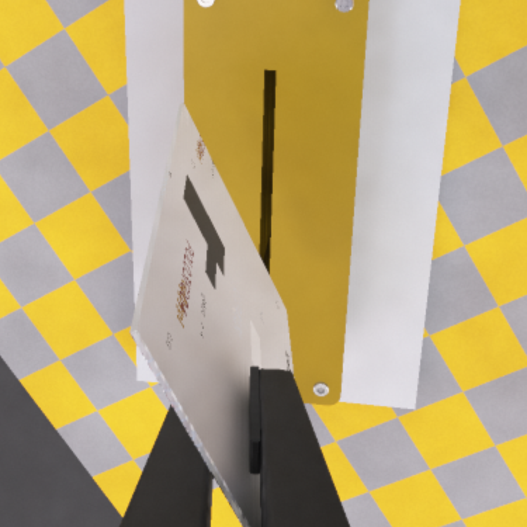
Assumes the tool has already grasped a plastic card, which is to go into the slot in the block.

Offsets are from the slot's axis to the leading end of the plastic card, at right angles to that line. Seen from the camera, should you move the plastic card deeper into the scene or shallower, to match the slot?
Deeper
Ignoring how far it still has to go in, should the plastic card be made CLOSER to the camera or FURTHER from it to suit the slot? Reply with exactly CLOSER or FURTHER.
FURTHER
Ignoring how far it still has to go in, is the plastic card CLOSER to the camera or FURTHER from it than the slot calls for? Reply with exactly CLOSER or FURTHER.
CLOSER
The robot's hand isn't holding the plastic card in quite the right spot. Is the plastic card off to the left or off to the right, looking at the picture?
It's off to the left.
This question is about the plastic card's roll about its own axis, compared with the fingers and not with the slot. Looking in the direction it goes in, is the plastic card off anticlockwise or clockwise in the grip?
anticlockwise
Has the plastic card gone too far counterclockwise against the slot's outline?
Yes
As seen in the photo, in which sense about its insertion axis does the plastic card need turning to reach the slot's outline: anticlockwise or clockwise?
clockwise
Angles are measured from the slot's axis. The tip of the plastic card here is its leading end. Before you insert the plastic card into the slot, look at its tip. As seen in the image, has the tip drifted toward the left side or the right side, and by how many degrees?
The left side, 8 degrees
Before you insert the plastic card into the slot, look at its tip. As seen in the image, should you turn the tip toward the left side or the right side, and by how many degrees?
The right side, 8 degrees
